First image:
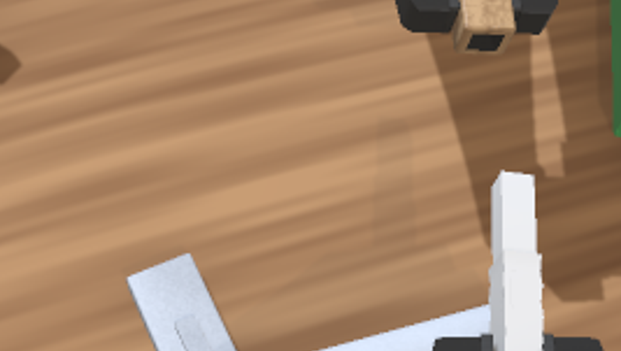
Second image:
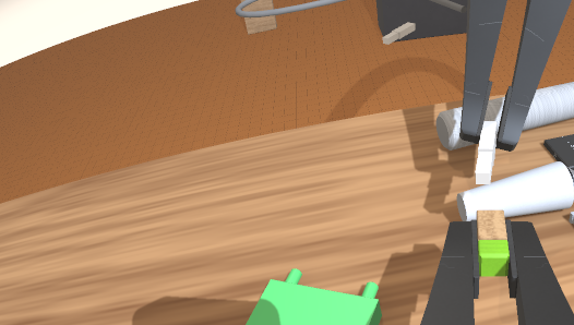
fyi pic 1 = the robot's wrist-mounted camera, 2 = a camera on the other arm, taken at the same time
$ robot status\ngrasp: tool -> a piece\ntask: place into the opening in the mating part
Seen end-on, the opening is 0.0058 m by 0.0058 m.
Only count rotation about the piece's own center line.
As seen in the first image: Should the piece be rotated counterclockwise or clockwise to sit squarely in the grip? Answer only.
Counterclockwise
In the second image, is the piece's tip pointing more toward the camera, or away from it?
Toward
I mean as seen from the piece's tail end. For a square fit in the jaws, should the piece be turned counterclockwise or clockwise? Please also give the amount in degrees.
Counterclockwise, 15°
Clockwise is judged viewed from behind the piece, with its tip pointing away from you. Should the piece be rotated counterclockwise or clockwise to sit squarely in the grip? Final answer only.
Counterclockwise
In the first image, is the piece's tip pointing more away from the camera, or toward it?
Away
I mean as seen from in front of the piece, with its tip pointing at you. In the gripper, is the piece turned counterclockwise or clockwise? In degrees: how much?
Counterclockwise, 15°
